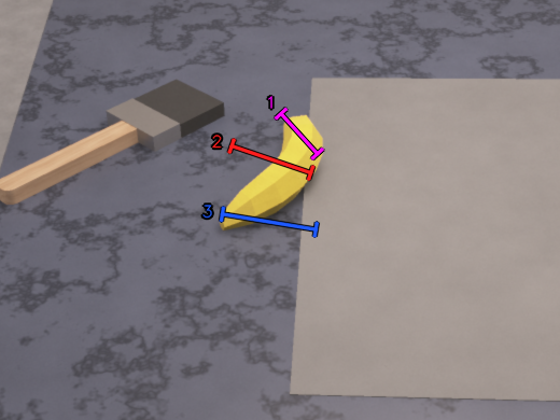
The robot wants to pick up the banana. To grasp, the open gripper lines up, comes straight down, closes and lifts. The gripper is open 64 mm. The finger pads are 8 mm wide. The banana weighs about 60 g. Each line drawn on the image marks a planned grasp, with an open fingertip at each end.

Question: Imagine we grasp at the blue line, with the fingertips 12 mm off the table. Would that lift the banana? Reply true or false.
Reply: false
